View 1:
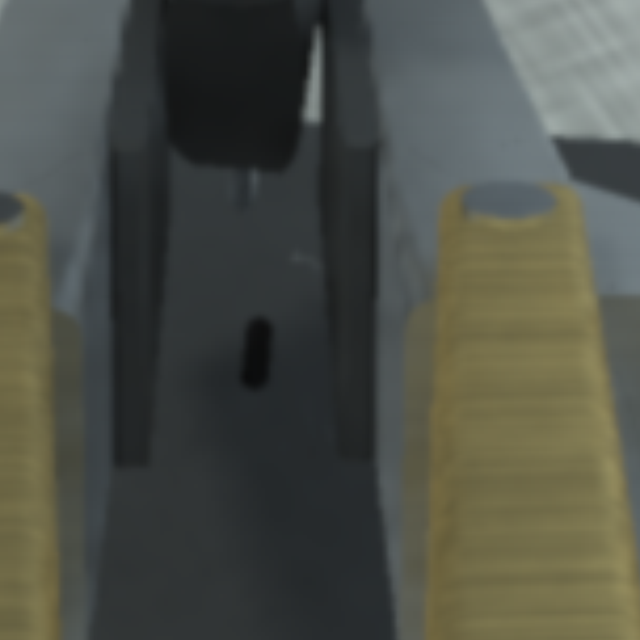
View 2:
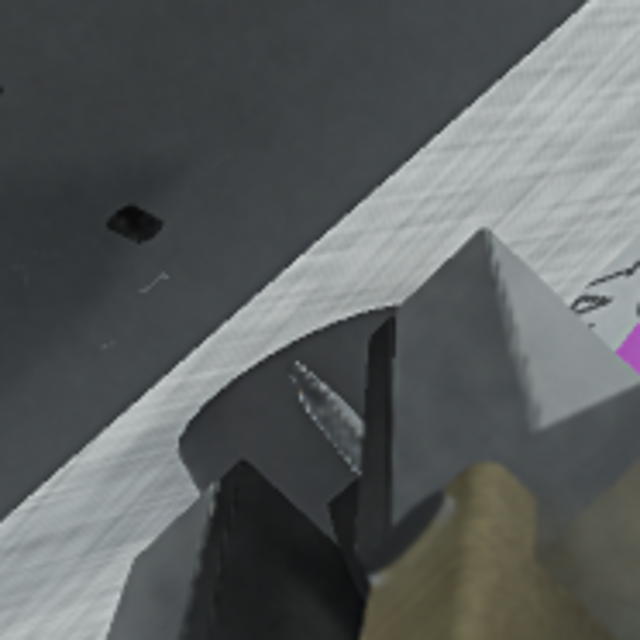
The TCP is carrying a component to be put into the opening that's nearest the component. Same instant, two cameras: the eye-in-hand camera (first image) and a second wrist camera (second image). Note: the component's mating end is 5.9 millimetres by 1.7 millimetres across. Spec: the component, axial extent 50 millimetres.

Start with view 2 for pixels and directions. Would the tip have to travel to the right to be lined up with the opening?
No
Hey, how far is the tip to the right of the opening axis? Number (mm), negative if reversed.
+2.2
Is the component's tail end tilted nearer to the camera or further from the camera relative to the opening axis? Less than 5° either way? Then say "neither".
neither
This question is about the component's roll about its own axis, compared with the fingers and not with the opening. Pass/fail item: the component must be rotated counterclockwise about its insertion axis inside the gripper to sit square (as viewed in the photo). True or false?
True
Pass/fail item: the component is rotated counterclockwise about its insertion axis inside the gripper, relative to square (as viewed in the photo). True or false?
False
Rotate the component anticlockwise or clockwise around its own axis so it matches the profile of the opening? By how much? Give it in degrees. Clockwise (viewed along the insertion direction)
Anticlockwise, 3°
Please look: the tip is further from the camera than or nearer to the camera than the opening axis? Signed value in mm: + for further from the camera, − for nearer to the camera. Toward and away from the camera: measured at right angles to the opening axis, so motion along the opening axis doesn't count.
+4.6
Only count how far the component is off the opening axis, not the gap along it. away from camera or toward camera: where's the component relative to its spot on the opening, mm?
away from camera, 4.6 mm
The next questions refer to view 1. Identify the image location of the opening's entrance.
(257, 353)
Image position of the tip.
(245, 200)
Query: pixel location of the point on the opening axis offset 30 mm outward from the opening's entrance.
(262, 101)
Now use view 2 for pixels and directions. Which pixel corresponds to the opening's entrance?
(135, 224)
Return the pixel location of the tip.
(295, 367)
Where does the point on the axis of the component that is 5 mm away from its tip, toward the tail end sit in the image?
(343, 427)
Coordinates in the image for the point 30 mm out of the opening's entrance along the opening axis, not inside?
(429, 600)
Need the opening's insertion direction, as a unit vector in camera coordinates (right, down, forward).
[-0.63, -0.70, 0.33]
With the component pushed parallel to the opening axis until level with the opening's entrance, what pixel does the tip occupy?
(184, 226)
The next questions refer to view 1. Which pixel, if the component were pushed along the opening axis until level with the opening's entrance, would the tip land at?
(244, 295)
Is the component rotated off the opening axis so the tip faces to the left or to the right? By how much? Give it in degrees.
0°
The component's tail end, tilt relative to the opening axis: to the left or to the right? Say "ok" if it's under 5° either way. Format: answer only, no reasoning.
ok
